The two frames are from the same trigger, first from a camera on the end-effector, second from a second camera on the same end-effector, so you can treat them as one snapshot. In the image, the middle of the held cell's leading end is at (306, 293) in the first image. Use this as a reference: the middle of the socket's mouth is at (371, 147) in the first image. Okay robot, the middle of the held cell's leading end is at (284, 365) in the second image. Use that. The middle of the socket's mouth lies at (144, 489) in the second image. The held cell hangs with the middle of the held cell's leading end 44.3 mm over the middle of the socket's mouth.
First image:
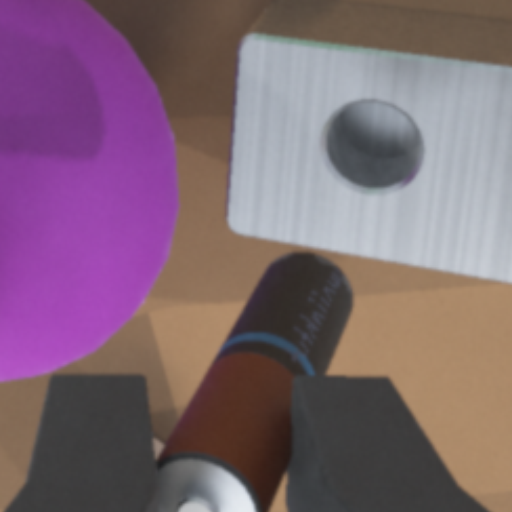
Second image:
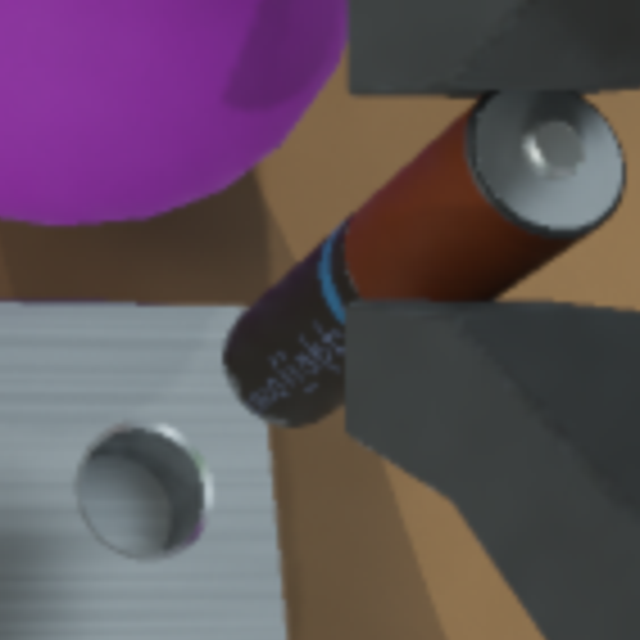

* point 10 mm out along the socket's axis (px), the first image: (360, 174)
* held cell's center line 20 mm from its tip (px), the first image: (265, 377)
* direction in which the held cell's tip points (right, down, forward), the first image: [0.39, -0.27, 0.88]
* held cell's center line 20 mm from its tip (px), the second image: (386, 284)
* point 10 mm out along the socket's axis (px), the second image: (173, 468)
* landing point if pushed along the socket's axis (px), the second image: (134, 481)
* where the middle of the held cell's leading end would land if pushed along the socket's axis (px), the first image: (364, 152)
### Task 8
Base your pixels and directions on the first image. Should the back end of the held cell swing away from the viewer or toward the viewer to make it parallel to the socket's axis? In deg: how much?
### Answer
away, 1°
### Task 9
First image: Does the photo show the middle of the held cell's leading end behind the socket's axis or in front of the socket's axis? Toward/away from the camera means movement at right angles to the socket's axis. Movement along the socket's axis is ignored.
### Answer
behind
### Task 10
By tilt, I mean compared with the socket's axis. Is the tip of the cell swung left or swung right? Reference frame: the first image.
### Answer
It's swung right.
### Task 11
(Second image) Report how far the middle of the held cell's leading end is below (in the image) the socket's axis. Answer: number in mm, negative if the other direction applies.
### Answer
-0.8
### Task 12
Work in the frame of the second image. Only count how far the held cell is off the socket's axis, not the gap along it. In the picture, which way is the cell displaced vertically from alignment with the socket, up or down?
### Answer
Up
